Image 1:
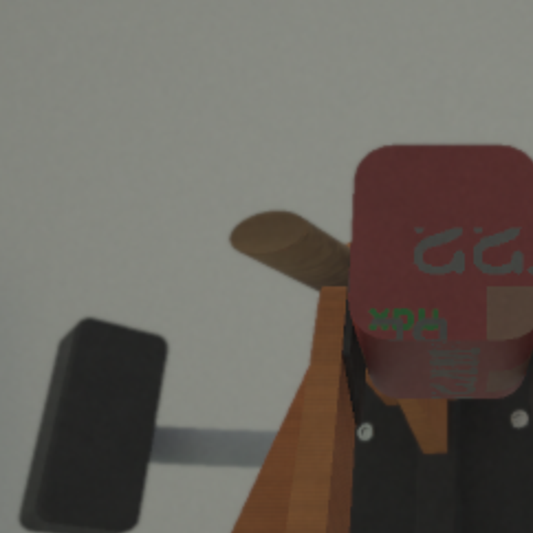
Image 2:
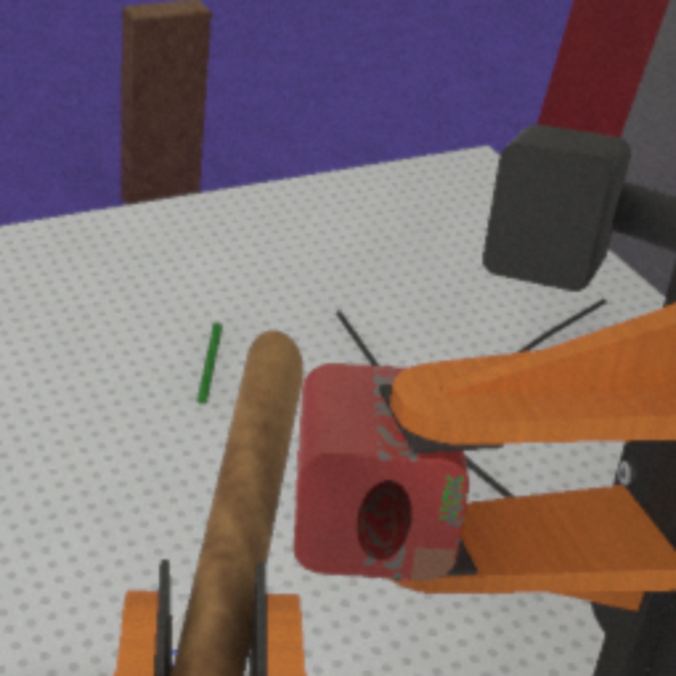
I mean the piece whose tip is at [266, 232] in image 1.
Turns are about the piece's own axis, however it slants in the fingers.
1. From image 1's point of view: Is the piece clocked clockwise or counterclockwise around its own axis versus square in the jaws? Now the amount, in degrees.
2.3 degrees clockwise

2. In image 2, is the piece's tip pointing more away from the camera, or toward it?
Away
